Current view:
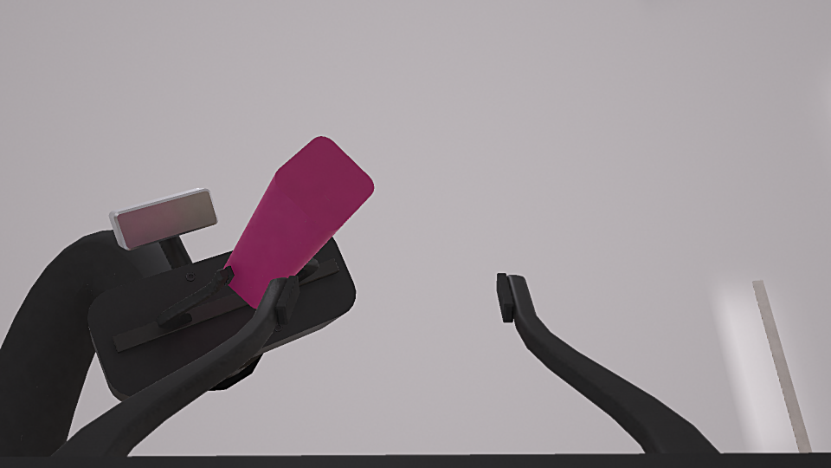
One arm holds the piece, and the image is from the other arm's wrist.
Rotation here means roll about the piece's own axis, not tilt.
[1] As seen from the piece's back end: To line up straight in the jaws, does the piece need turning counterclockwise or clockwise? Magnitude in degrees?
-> 25.1 deg counterclockwise

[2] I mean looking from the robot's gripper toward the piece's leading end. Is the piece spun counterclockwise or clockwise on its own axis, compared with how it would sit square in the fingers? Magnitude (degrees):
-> 25.1 deg clockwise

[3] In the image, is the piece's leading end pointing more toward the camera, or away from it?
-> toward

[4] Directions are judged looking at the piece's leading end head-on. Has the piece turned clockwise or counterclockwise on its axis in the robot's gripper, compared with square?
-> counterclockwise

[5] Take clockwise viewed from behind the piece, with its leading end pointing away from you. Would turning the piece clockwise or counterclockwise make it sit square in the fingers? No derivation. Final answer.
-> counterclockwise
